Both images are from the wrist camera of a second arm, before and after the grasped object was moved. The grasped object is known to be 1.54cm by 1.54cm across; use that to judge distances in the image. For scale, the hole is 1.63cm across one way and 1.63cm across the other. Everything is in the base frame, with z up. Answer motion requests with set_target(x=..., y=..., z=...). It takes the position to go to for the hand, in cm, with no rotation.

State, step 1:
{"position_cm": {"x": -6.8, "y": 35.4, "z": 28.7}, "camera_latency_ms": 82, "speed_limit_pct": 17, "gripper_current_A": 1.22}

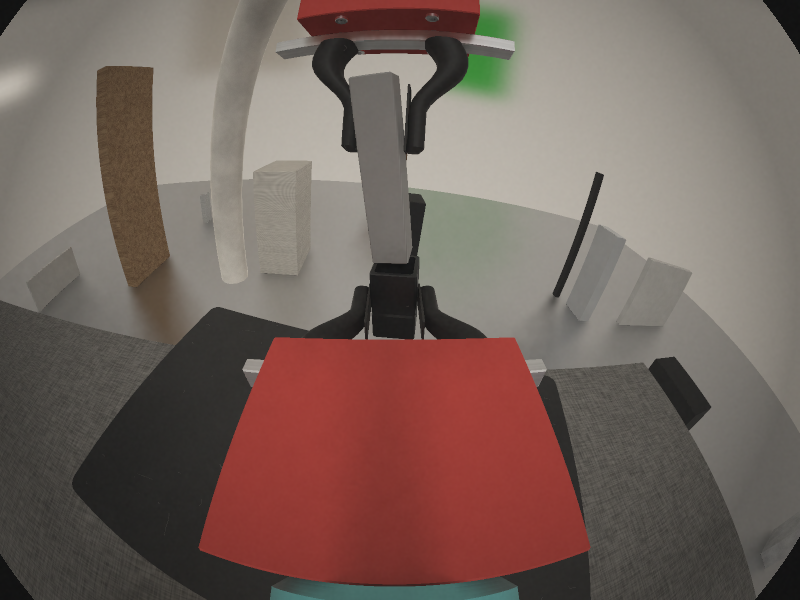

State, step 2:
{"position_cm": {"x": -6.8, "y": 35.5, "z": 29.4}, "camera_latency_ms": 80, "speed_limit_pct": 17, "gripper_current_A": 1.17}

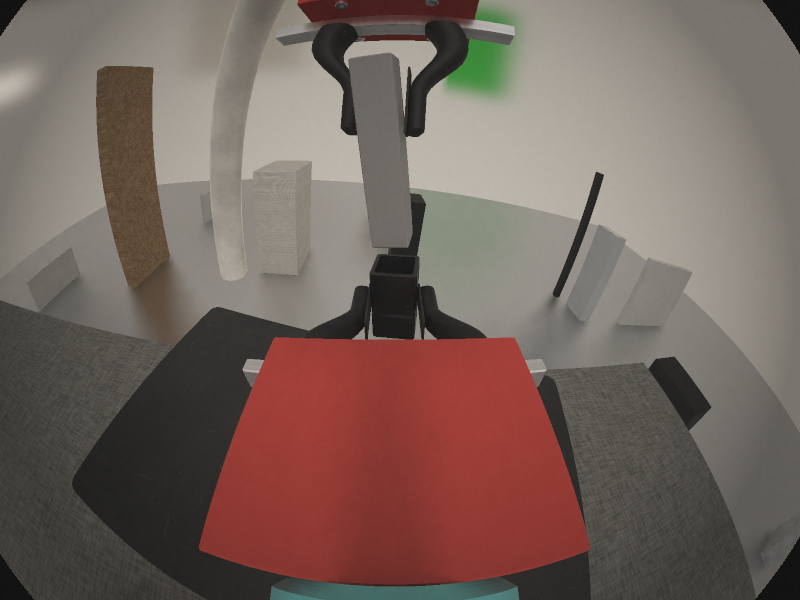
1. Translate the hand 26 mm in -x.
set_target(x=-9.4, y=35.5, z=29.4)
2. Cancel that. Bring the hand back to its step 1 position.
set_target(x=-6.8, y=35.4, z=28.7)
